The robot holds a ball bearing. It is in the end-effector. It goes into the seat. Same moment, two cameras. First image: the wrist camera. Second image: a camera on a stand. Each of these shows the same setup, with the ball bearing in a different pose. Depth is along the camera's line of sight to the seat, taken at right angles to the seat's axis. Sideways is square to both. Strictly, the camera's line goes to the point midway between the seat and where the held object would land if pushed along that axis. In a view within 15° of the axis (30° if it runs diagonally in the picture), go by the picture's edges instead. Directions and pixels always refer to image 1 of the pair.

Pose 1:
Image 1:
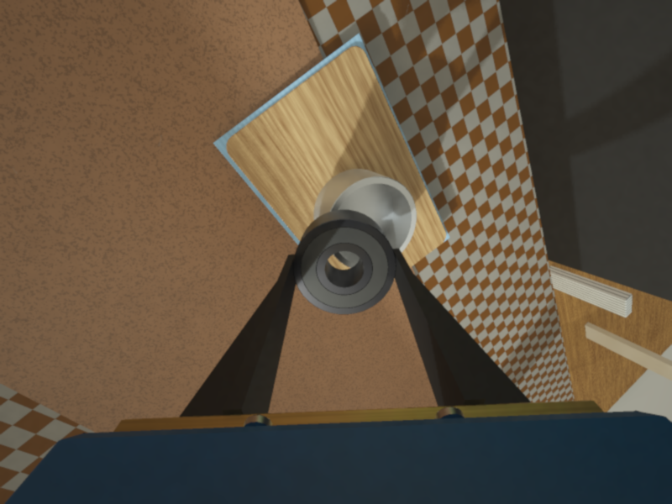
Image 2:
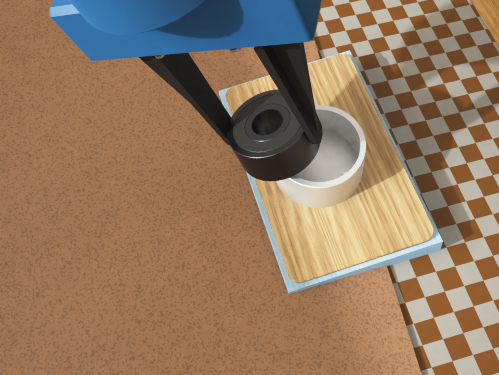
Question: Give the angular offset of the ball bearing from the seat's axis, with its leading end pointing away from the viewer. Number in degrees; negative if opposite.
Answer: 16
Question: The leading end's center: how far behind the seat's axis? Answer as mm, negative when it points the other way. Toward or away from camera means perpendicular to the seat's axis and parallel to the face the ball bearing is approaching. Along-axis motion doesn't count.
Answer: -5.9
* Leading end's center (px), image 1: [343, 253]
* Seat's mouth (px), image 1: [373, 226]
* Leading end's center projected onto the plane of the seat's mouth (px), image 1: [339, 248]

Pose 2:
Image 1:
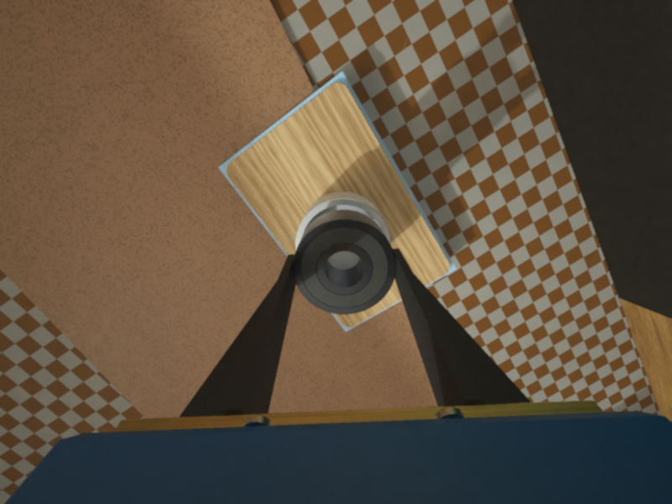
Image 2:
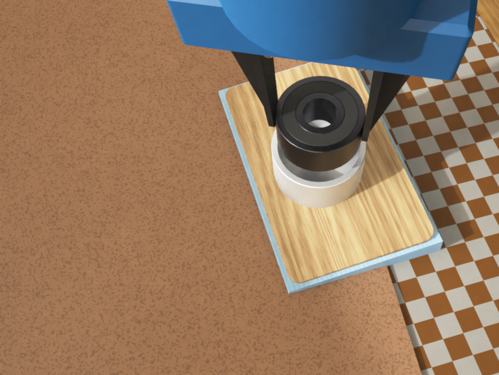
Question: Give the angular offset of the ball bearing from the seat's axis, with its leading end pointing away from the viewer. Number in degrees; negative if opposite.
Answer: 0
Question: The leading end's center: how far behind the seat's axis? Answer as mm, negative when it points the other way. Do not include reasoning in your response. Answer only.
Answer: 0.0
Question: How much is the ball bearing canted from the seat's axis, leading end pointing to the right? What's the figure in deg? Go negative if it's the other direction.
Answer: 0
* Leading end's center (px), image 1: [343, 253]
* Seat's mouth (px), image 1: [343, 246]
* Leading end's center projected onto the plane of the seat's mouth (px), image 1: [343, 246]

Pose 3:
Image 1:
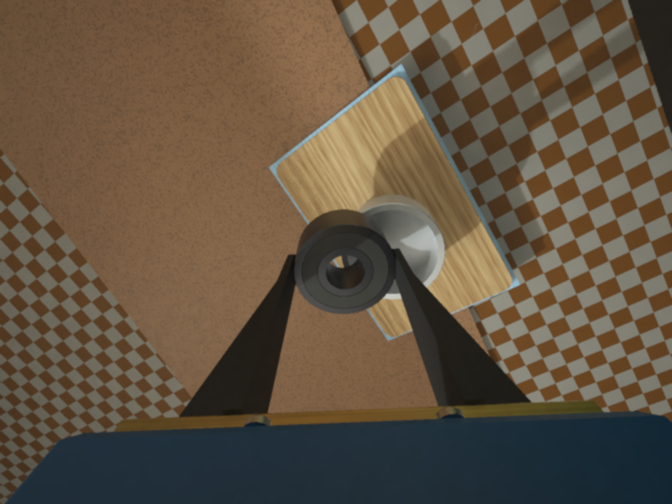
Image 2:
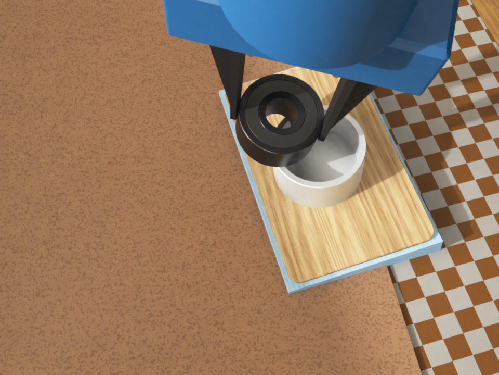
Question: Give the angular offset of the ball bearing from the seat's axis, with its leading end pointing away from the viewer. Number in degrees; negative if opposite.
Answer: -3
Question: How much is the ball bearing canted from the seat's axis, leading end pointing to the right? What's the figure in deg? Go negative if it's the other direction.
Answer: -13
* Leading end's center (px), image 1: [342, 252]
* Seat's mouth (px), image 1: [391, 254]
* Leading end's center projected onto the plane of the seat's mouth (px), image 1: [343, 248]

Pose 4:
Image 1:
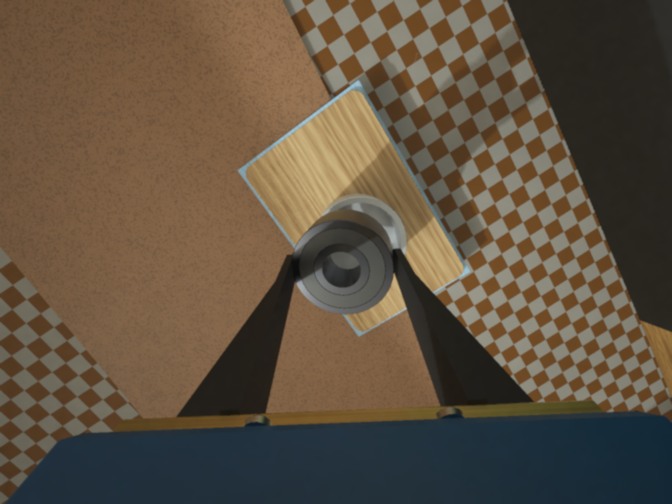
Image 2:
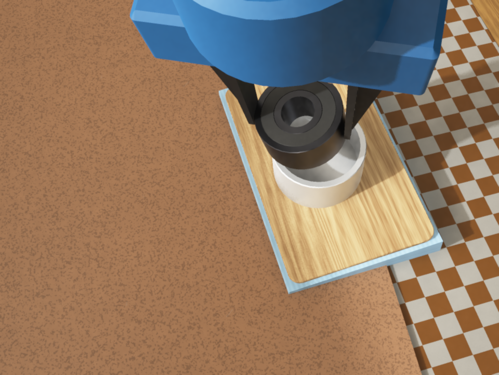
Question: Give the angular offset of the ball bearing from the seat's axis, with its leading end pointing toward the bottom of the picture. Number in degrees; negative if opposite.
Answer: -6
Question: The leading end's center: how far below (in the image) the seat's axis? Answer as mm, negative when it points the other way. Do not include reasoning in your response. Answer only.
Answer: 1.3
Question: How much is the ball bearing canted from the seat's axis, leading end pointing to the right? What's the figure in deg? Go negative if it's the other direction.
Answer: 8
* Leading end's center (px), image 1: [347, 253]
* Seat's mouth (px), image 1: [360, 244]
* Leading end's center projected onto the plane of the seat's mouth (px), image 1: [346, 246]

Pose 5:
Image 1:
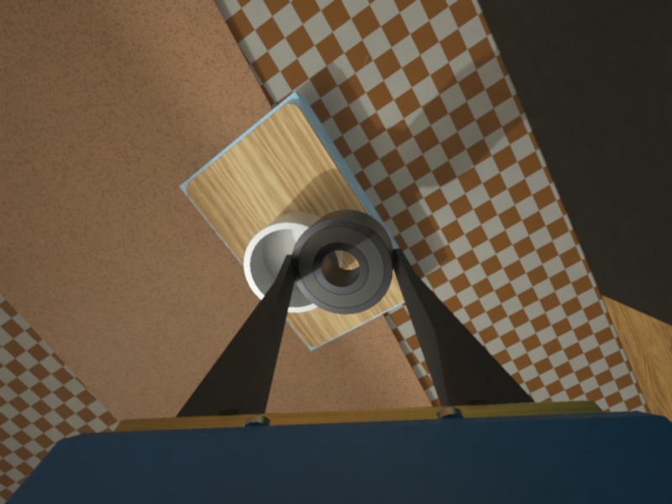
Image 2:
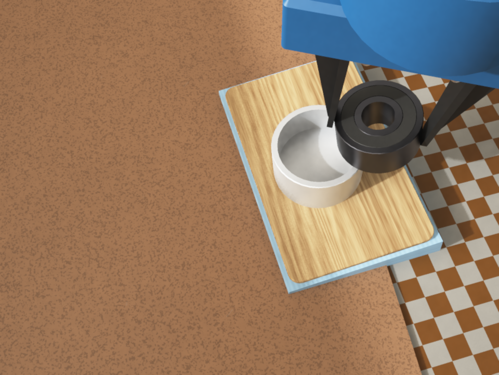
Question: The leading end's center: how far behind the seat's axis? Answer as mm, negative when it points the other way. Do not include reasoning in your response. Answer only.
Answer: -21.2
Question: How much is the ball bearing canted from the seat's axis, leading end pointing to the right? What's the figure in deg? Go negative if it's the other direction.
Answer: 6
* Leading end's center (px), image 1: [347, 253]
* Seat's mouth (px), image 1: [290, 270]
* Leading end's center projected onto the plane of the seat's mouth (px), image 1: [348, 252]

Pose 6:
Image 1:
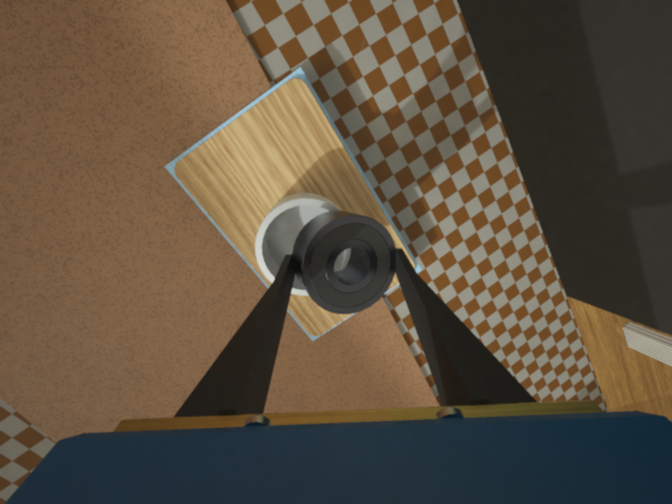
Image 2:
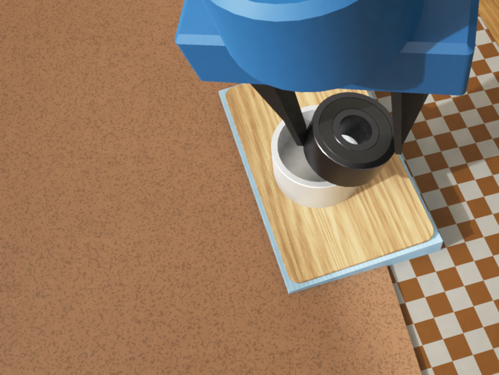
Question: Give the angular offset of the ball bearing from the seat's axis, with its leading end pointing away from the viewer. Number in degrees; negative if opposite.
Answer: 0
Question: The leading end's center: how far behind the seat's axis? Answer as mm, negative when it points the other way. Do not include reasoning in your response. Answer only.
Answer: 5.3
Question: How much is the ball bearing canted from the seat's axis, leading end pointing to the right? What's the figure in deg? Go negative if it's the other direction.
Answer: -13
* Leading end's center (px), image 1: [336, 255]
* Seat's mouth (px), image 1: [307, 249]
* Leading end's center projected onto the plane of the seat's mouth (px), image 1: [335, 252]
